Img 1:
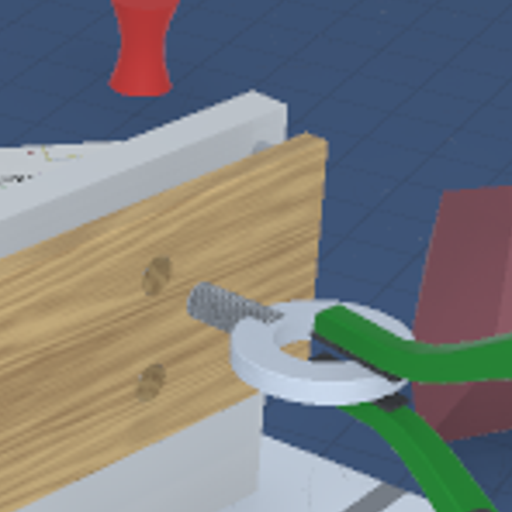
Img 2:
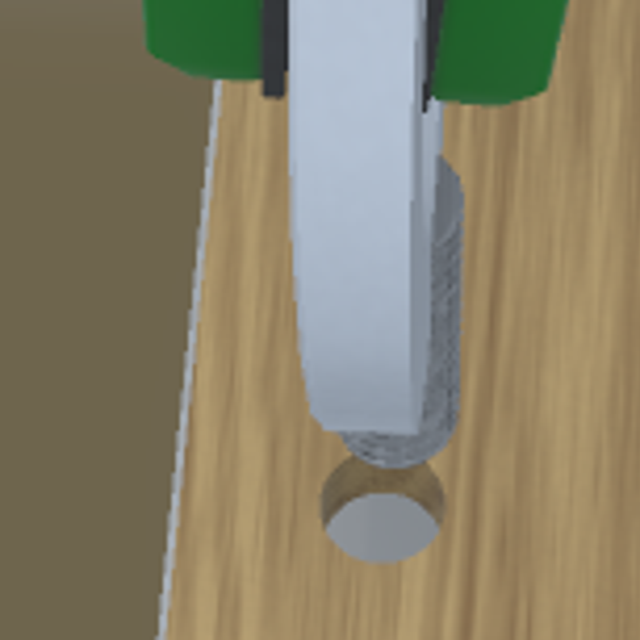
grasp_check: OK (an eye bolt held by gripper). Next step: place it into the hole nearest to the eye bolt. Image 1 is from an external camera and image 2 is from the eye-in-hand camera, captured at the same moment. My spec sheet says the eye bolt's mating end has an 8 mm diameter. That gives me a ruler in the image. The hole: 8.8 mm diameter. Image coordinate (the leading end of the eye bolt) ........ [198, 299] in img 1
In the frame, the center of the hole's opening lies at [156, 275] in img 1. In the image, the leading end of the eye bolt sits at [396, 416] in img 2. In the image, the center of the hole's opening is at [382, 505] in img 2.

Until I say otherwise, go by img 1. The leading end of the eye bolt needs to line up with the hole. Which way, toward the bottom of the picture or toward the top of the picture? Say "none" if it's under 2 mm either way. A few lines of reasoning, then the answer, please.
Tip at [198, 299], hole at [156, 275]
Gap along the axis ≈ 11.5 mm
Pushed straight in, it lands at [156, 279]
Its miss has a component of 3.7 px toward the bottom of the picture
Scale that way ≈ 4.98 px/mm
Offset = 3.7 / 4.98 = 0.7 mm
Answer: none

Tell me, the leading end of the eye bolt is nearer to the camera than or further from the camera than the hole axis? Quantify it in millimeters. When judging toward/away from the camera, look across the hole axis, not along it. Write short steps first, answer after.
Img 1: tip at [198, 299], hole at [156, 275]
Img 2: tip at [396, 416], hole at [382, 505]
Let g be the gap along the axis, d the offset away from img 1's camera, and s the offset downward in img 1
s ≈ 0.7 mm
In img 1 it looks 9.5 mm out along the axis: 0.8 g + 0.59 d = 9.5
In img 2 it looks 0.9 mm across the axis (right is positive): 0.61 d + 0.79 s = 0.9
Solving: g = 11.5 mm, d = 0.6 mm
Answer: 0.6 mm further

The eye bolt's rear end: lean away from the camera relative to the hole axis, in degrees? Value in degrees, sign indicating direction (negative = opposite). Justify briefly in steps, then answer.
Tip at [198, 299]
30 mm back along its center line: [315, 347]
If it were straight, that would be at [313, 353]
The difference has a component of 0.1 px further from the camera
At about 2.84 px/mm, that's 0.1 / 2.84 = 0.0 mm
Its rear end leans asin(0.0 / 30) = 0° that way
Answer: 0

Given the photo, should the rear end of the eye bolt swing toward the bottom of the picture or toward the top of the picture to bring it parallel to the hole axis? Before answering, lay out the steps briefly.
Tip at [198, 299]
30 mm back along its center line: [315, 347]
If it were straight, that would be at [313, 353]
The difference has a component of 5.9 px toward the top of the picture
At about 5.17 px/mm, that's 5.9 / 5.17 = 1.1 mm
Its rear end leans asin(1.1 / 30) = 2° that way, so its tip points toward the bottom of the picture
Answer: down

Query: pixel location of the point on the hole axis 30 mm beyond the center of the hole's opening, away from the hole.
[269, 328]

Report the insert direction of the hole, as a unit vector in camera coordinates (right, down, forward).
[-0.72, -0.40, 0.56]

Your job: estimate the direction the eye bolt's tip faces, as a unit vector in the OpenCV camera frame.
[-0.74, -0.36, 0.57]

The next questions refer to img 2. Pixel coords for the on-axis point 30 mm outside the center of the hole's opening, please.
[383, 224]

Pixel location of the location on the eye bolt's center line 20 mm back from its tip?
[388, 199]

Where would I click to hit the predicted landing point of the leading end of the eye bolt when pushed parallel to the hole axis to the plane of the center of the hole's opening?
[395, 506]

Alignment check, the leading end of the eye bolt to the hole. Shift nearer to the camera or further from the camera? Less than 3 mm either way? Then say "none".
none
